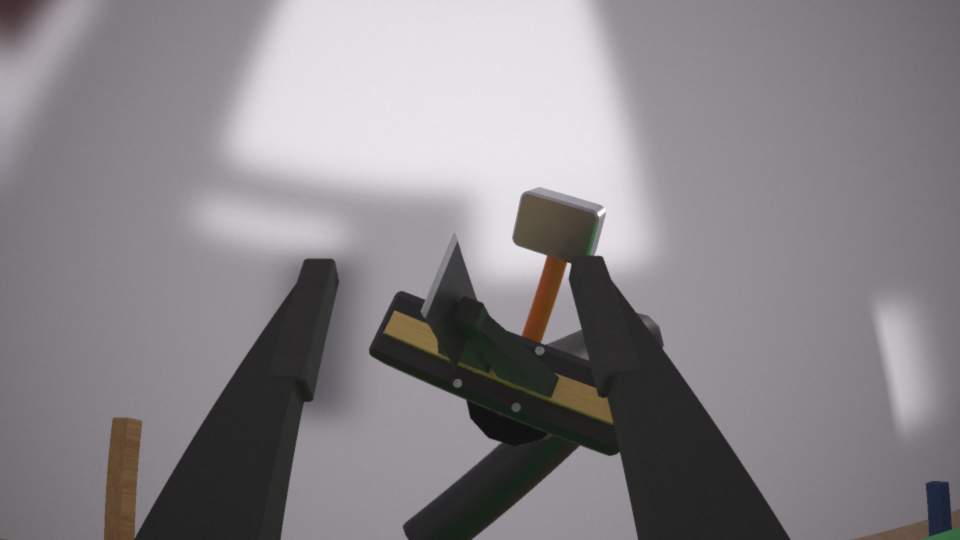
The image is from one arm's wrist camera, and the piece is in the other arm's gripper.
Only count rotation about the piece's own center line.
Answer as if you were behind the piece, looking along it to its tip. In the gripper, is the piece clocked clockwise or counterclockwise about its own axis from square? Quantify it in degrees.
Clockwise, 5.9°

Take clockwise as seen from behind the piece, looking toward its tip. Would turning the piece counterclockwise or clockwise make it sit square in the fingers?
Counterclockwise

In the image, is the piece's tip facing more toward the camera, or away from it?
Toward

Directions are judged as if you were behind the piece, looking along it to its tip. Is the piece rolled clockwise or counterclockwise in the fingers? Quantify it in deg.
Clockwise, 5.9°

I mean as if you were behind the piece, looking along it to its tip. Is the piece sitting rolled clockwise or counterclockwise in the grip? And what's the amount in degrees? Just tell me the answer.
Clockwise, 5.9°
